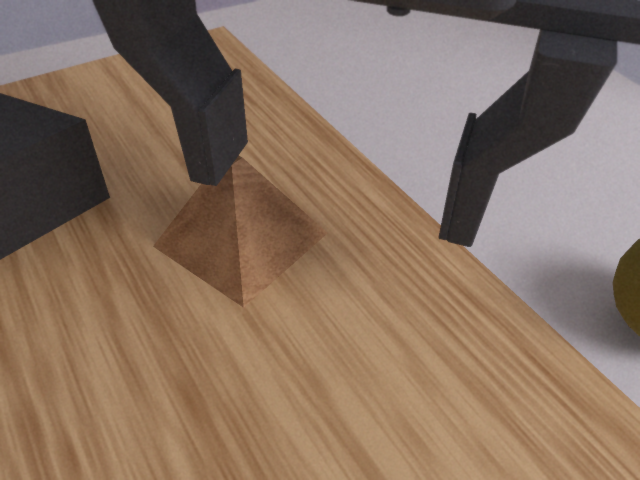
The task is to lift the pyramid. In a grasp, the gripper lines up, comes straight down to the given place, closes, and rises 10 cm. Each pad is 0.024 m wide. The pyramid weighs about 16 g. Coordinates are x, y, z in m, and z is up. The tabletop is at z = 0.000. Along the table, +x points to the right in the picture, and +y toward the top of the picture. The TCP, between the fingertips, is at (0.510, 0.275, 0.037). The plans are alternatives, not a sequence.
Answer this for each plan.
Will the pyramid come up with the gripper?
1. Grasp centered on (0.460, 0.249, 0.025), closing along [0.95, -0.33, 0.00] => No
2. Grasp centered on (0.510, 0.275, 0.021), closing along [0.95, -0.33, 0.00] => No
